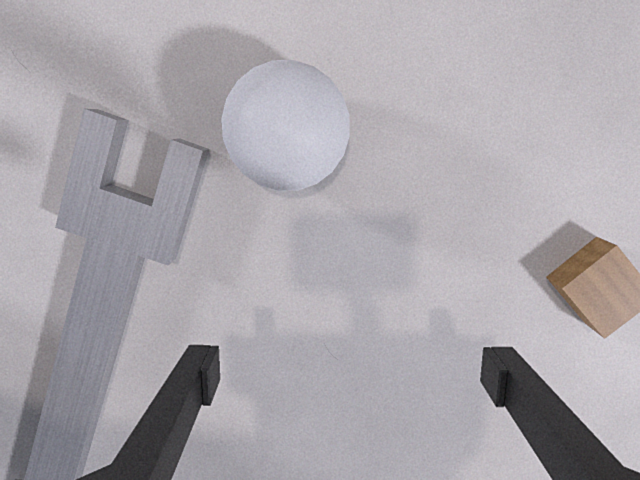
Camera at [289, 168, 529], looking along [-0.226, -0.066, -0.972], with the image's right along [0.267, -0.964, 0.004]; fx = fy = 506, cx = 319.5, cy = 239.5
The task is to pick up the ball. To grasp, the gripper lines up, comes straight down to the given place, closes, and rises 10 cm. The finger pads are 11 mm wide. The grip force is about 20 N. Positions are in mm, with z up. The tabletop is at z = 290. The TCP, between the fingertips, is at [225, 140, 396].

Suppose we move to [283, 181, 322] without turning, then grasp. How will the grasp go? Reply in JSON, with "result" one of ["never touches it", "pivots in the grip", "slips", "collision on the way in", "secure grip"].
{"result": "secure grip"}
